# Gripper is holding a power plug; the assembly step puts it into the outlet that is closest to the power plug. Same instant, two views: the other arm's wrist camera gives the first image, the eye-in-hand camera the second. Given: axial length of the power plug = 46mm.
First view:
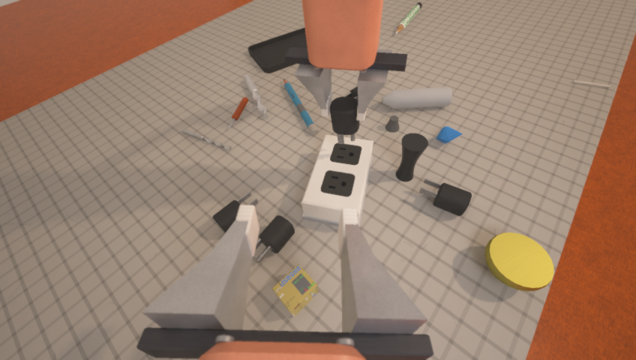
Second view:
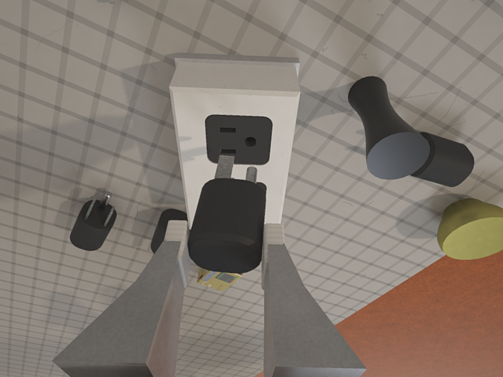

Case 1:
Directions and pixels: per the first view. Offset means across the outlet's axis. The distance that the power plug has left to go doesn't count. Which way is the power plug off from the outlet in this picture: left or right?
right
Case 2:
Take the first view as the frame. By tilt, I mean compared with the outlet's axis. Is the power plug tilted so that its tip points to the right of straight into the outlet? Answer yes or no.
yes
